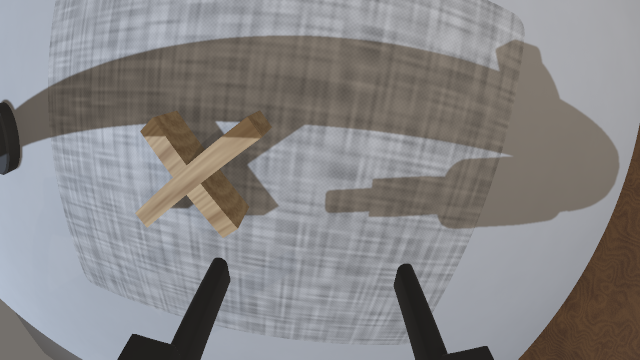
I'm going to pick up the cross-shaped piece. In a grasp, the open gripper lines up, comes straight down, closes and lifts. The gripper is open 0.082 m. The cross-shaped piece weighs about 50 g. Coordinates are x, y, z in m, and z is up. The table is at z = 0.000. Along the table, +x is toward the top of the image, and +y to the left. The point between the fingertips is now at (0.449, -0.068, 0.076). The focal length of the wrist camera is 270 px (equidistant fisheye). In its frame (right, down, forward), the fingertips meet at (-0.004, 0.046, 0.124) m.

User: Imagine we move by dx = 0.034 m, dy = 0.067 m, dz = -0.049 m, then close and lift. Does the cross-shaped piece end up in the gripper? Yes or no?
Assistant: Yes
